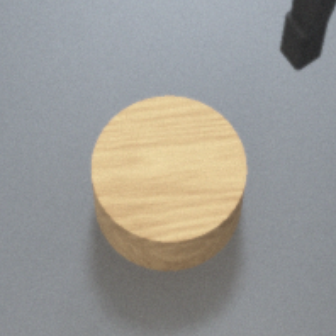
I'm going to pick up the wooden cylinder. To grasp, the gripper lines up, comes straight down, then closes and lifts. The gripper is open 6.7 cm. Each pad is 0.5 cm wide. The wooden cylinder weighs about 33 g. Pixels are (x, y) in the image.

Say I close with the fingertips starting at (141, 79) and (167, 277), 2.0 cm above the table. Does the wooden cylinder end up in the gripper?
Yes
